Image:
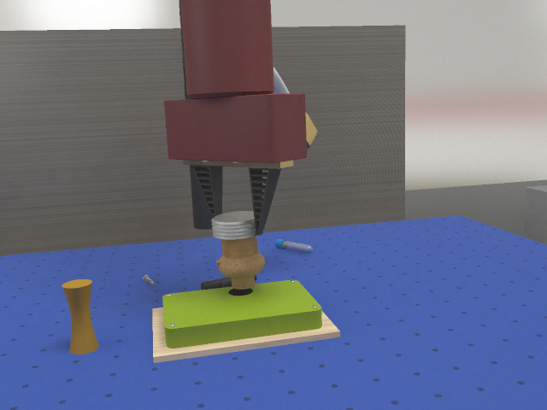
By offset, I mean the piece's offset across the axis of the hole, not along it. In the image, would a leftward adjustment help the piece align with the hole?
Yes
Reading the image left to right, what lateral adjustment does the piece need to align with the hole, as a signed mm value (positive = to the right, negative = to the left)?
-2.7 mm
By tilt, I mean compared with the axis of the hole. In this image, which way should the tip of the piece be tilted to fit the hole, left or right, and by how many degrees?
Left, 2 degrees
